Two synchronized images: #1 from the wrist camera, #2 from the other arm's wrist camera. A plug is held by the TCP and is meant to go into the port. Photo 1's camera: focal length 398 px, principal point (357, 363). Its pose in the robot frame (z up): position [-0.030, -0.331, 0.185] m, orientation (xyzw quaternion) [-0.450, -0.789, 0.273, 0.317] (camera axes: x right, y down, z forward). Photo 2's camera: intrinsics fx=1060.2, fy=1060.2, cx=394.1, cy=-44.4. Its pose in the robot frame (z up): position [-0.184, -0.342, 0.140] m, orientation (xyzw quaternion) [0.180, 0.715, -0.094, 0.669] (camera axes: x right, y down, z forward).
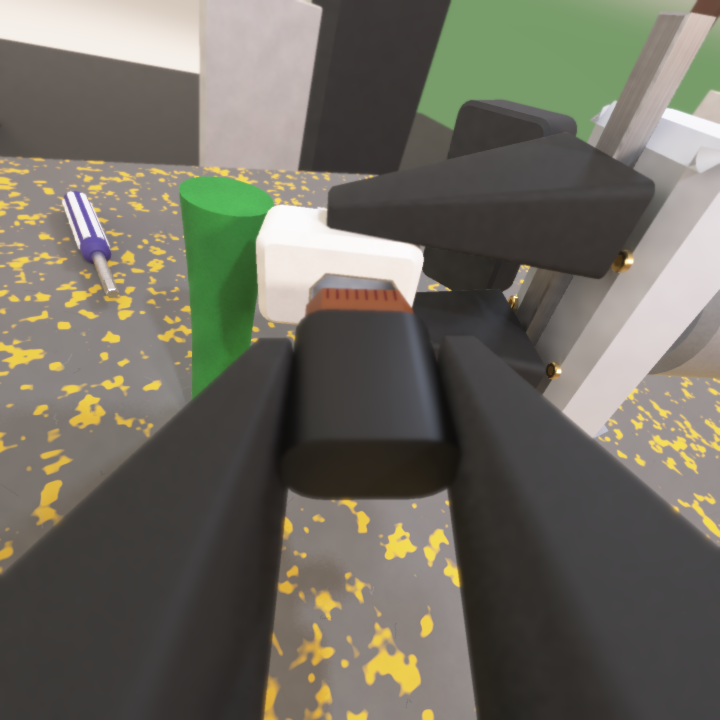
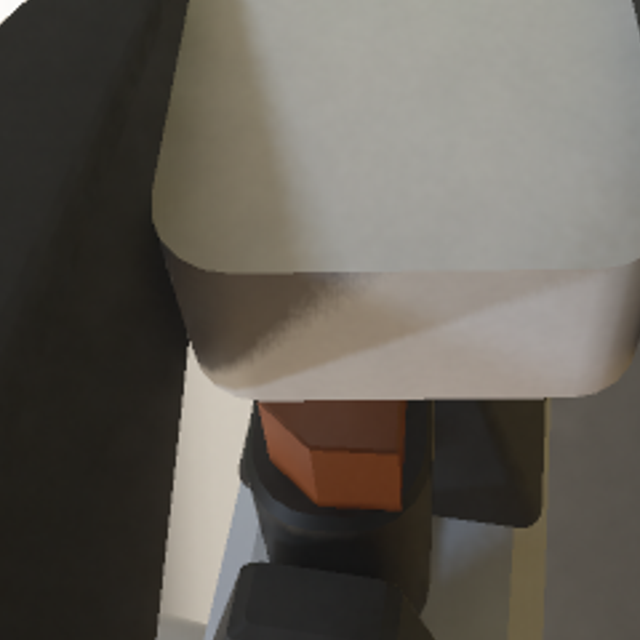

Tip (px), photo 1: (359, 310)
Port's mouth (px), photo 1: (356, 297)
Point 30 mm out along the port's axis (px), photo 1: (357, 384)
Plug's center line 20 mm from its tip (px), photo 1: (364, 378)
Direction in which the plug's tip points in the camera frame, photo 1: [-0.04, -0.68, 0.73]
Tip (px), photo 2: (339, 309)
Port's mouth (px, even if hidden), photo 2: (430, 198)
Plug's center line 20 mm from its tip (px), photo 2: (350, 427)
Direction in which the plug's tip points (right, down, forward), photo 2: [-0.02, -0.75, -0.66]
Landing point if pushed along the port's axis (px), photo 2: (327, 194)
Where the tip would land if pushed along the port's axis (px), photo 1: (358, 272)
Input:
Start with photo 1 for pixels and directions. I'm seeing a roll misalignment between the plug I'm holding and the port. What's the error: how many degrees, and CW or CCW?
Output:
3° CCW
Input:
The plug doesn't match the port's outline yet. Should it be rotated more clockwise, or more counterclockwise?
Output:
It should be rotated more clockwise.
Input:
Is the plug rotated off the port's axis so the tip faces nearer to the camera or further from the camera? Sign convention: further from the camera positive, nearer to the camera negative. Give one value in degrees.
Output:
0
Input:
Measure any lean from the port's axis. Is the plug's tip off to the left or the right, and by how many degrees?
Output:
The left, 2°
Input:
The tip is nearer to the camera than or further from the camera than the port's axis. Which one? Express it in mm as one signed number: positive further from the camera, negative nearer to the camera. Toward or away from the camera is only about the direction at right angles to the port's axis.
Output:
-7.0
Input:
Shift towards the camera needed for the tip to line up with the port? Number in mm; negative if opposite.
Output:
-7.0
